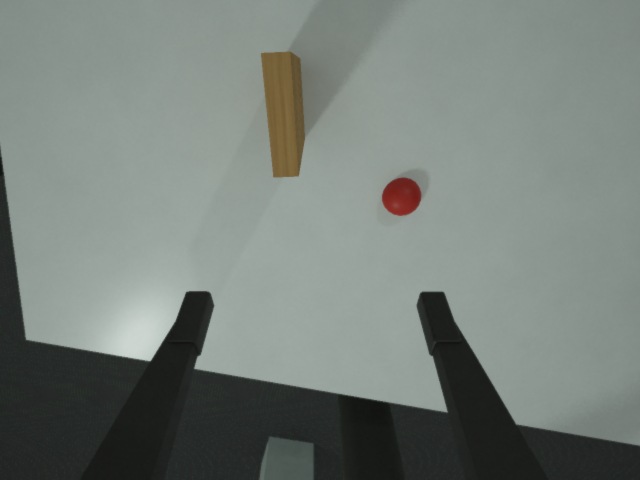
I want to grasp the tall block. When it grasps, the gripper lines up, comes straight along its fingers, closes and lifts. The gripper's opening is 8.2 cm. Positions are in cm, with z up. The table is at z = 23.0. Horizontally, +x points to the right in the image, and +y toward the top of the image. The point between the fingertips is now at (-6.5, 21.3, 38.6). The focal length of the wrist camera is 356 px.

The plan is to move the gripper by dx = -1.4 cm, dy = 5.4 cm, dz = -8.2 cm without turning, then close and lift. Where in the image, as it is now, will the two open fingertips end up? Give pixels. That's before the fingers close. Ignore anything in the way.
(213, 127) and (365, 128)

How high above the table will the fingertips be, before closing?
7.4 cm

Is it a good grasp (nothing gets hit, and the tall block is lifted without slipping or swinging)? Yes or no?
Yes
